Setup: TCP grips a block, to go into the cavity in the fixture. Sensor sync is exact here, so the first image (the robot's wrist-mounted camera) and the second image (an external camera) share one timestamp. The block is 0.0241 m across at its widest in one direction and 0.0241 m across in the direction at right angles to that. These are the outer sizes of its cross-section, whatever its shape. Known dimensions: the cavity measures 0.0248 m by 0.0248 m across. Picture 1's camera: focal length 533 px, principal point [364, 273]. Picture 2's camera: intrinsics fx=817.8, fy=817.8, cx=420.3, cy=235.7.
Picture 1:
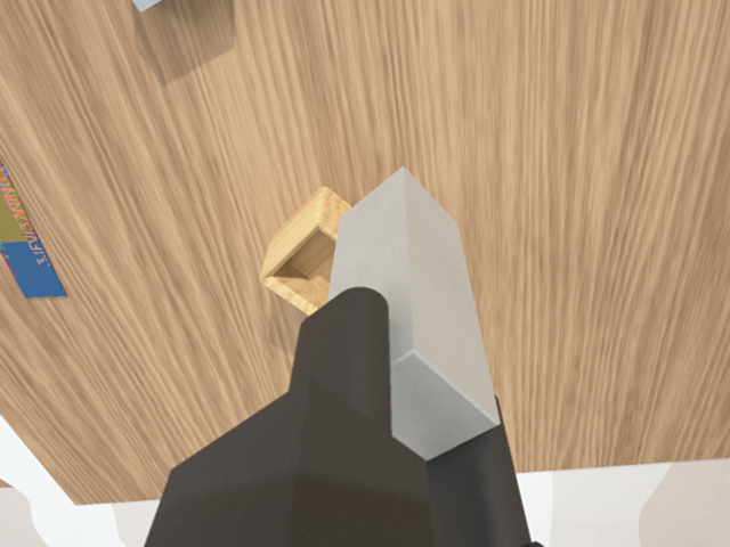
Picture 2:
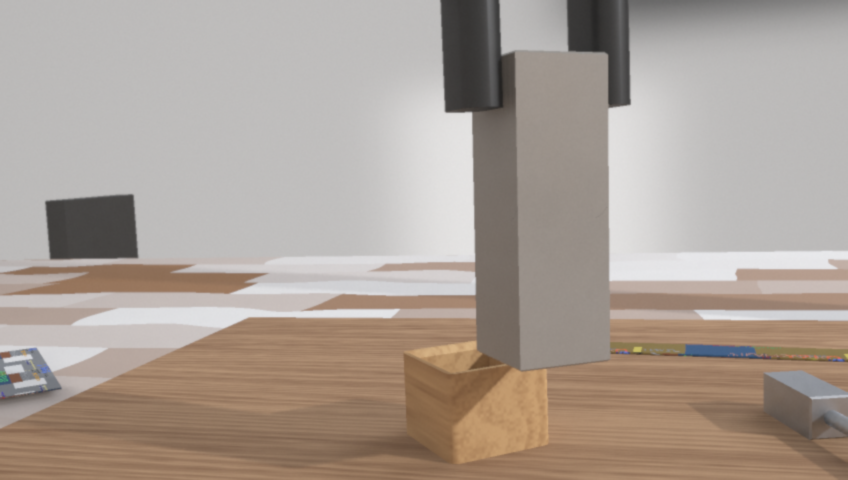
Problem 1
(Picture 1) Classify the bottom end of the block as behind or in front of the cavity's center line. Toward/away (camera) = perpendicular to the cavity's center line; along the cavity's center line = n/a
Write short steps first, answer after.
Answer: Picture 1: leading end at [398, 219], cavity at [323, 278]
Picture 2: leading end at [541, 356], cavity at [472, 354]
Let g be the gap along the axis, d the offset away from picture 1's camera, and s the offset to the right in picture 1
s ≈ 22.3 mm
In picture 1 it looks -19.7 mm out along the axis: 0.59 g + 0.8 d - 0.09 s = -19.7
In picture 2 it looks -0.9 mm out along the axis: 0.97 g + 0.09 d - 0.22 s = -0.9
Solving: g = 6.6 mm, d = -27.0 mm
So: in front

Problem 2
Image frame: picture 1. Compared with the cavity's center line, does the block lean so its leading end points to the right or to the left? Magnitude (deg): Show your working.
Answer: Leading end at [398, 219]
50 mm back along its center line: [402, 334]
If it were straight, that would be at [406, 336]
The difference has a component of 4.6 px to the left
At about 4.68 px/mm, that's 4.6 / 4.68 = 1.0 mm
Its back end leans asin(1.0 / 50) = 1° that way, so its leading end points to the right
So: right, 1°

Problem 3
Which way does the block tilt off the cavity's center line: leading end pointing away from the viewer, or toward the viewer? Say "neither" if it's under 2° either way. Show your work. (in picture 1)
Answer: Leading end at [398, 219]
50 mm back along its center line: [402, 334]
If it were straight, that would be at [406, 336]
The difference has a component of 1.3 px toward the viewer
At about 3.52 px/mm, that's 1.3 / 3.52 = 0.4 mm
Its back end leans asin(0.4 / 50) = 0° that way
So: neither

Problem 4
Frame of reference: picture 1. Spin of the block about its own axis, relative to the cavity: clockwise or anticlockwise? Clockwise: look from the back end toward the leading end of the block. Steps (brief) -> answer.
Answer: Across its leading end, its midline runs from [369, 242] to [429, 195]
Matched to the cavity, that would run from [371, 243] to [427, 193]
So it's rolled about 4° clockwise
So: clockwise
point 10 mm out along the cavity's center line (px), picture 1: [320, 296]
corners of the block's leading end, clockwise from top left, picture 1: [342, 216], [403, 167], [454, 222], [394, 266]
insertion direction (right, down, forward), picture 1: [0.02, -0.58, 0.81]
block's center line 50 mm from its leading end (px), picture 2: [538, 153]
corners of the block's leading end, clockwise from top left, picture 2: [479, 352], [558, 343], [607, 361], [521, 371]
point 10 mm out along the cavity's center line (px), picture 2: [471, 320]
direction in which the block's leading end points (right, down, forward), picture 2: [0.03, 1.00, 0.08]
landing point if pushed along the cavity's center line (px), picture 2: [541, 382]
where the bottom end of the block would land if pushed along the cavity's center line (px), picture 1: [397, 208]

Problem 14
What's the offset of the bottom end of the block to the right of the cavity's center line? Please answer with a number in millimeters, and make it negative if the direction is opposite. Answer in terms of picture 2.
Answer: 18.1

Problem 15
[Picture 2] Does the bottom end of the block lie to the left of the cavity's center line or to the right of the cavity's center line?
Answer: right
